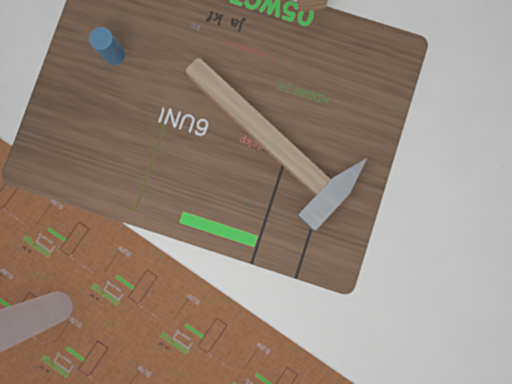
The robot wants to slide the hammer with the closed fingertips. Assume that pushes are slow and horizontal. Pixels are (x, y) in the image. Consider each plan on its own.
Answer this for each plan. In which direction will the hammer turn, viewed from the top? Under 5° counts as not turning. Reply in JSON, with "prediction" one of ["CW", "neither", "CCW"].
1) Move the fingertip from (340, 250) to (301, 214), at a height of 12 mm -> {"prediction": "CW"}
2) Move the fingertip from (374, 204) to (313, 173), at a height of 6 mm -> {"prediction": "CCW"}
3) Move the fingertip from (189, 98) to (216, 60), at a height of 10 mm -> {"prediction": "CW"}
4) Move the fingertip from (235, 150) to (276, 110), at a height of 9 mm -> {"prediction": "CW"}
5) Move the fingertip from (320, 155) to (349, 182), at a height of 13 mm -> {"prediction": "CW"}
